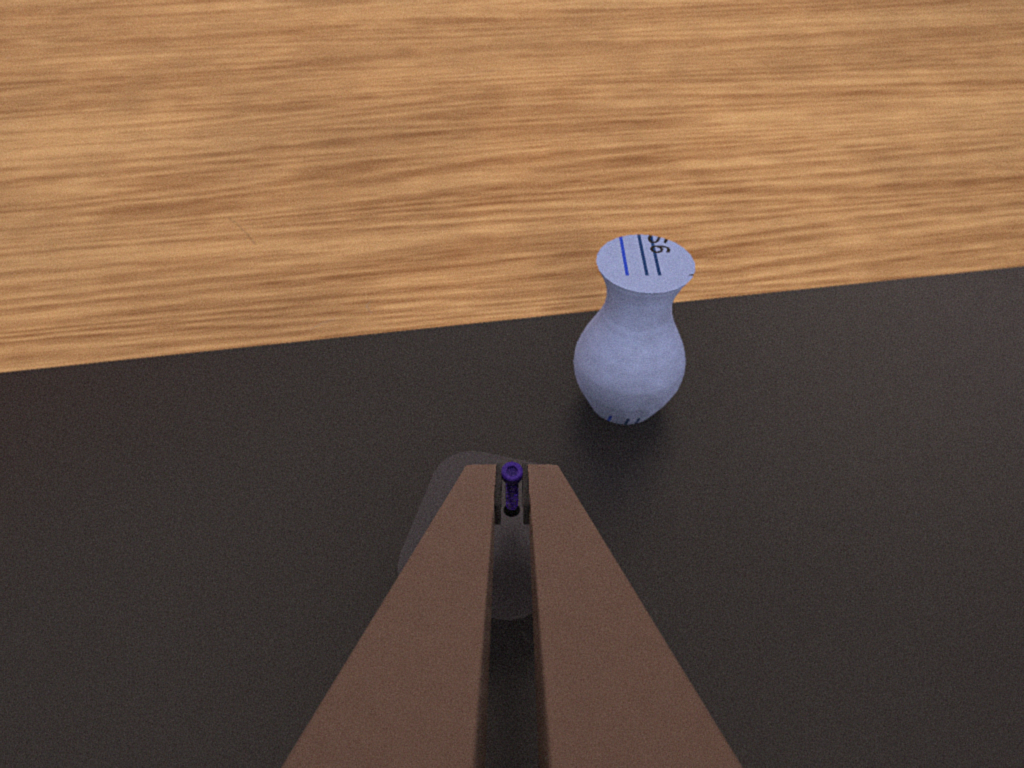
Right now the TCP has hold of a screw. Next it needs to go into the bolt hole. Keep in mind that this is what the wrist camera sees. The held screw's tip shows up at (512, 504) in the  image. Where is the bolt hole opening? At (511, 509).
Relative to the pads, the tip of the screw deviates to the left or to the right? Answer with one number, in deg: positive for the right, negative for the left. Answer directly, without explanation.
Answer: 0

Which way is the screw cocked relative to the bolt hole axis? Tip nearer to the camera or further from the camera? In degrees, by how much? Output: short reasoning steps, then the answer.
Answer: If it were straight, the screw would be seen about 34° from end-on
It's seen about 23° from end-on
Its upper end leans 34 - 23 = 11° nearer to the camera, so its tip points further from the camera
So: 11° further

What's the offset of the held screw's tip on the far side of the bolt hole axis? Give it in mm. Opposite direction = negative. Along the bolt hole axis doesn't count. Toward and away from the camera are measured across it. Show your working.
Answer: Tip at (512, 504), bolt hole at (511, 509)
Gap along the axis ≈ 6.5 mm
Pushed straight in, it lands at (512, 519)
Its miss has a component of 9.7 px nearer to the camera
Scale that way ≈ 3.46 px/mm
Offset = 9.7 / 3.46 = 2.8 mm
So: -2.8

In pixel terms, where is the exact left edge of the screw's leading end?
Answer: (505, 504)

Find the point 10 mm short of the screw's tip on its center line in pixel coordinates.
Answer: (512, 486)

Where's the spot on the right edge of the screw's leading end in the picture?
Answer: (518, 504)

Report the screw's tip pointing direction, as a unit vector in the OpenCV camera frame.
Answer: [0.00, 0.54, 0.84]

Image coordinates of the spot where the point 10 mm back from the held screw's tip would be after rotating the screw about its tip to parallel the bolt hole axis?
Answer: (511, 479)

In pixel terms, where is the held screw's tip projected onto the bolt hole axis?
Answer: (511, 494)
